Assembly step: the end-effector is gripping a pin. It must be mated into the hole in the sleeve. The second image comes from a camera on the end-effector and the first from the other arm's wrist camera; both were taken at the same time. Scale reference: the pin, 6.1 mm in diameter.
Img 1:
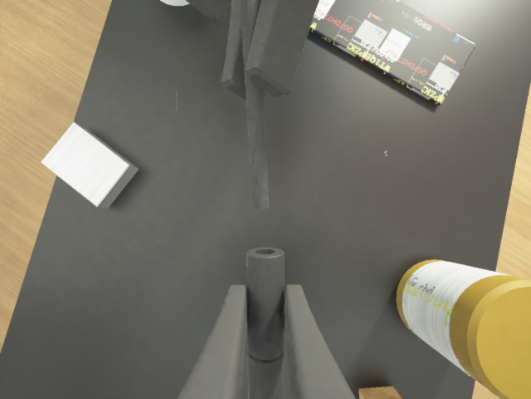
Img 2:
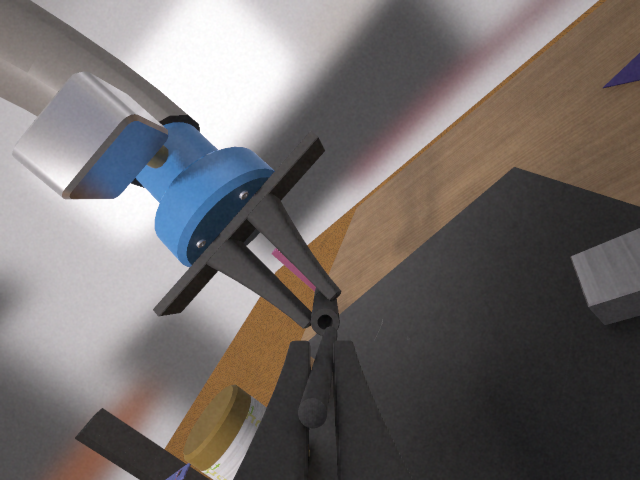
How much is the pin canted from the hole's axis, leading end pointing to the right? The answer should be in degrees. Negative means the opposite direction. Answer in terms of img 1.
+2.7

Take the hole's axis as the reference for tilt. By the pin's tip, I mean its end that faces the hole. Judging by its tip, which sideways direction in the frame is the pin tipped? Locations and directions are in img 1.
Right

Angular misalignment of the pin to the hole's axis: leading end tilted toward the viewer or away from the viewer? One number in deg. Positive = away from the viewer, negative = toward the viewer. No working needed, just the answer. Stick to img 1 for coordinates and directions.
+7.5

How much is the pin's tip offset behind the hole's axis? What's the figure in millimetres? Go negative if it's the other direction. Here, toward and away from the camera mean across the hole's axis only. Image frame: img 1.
+2
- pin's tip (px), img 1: (260, 207)
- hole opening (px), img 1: (265, 251)
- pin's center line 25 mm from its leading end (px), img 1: (257, 137)
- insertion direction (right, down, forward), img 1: [0.01, 1.00, 0.08]
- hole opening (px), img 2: (325, 322)
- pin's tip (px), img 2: (330, 333)
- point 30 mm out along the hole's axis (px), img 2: (325, 346)
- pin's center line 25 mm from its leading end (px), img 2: (327, 349)
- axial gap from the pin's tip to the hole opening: 16 mm
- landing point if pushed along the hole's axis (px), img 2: (330, 322)
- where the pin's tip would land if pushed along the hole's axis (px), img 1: (261, 250)

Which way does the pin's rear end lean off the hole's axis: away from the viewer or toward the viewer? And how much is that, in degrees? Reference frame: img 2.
toward, 7.1°

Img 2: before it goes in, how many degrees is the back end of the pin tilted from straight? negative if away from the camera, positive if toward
+7.1°
